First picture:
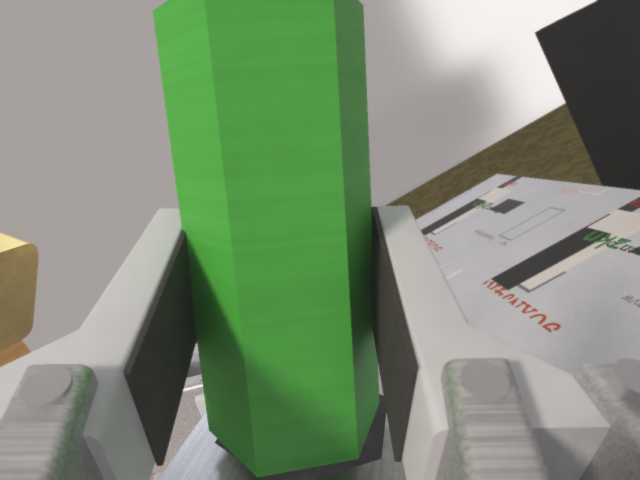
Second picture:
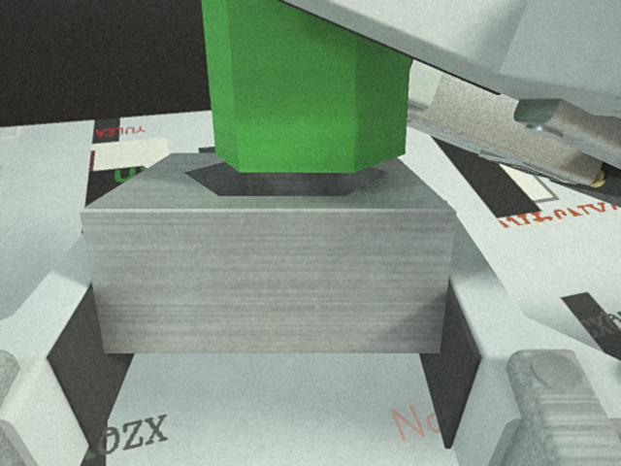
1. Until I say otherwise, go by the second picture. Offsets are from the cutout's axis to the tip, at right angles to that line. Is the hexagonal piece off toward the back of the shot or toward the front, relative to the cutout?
Toward the front

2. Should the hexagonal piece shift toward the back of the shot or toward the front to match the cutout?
Toward the back

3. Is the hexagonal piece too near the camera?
Yes

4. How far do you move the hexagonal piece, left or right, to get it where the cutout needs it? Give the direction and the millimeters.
3.6 mm left
